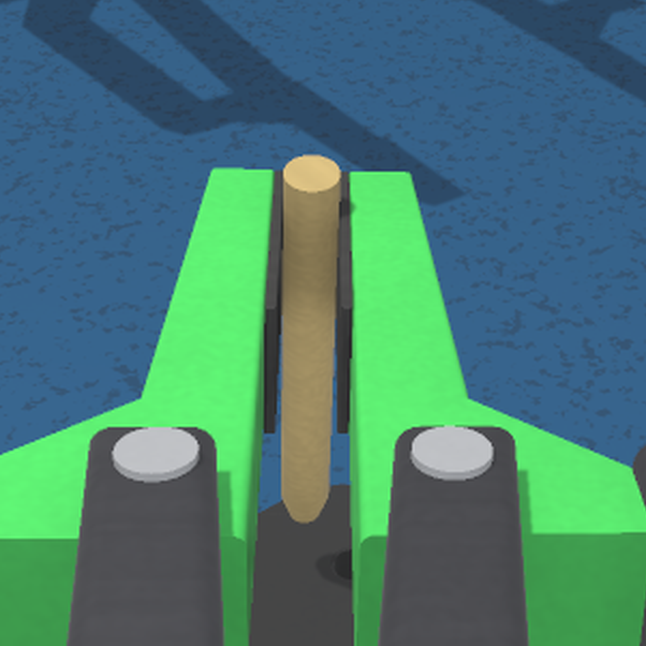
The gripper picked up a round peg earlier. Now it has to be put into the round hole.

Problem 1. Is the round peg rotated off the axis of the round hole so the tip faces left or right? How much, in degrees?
0°
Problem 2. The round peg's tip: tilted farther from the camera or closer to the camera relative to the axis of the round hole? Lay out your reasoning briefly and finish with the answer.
If it were straight, the round peg would be seen about 52° from end-on
It's seen about 38° from end-on
Its back end leans 52 - 38 = 14° closer to the camera, so its tip points farther from the camera
Answer: farther
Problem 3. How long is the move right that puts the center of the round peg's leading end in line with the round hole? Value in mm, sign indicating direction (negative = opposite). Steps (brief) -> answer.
Tip at (304, 509), round hole at (357, 562)
Gap along the axis ≈ 6.4 mm
Pushed straight in, it lands at (302, 564)
Its miss has a component of 54.9 px left
Scale that way ≈ 10.55 px/mm
Offset = 54.9 / 10.55 = 5.2 mm
Answer: +5.2
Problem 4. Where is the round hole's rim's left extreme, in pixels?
(333, 562)
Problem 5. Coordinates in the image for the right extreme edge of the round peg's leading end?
(320, 510)
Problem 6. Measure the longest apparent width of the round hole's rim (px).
48
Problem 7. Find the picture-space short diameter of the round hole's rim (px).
31
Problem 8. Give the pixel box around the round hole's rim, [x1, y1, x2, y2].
[333, 547, 381, 578]
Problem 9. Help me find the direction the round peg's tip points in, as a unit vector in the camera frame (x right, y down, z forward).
[-0.10, 0.77, 0.63]
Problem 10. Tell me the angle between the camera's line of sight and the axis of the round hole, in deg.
51
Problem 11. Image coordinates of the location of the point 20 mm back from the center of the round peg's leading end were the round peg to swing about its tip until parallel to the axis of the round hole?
(312, 325)
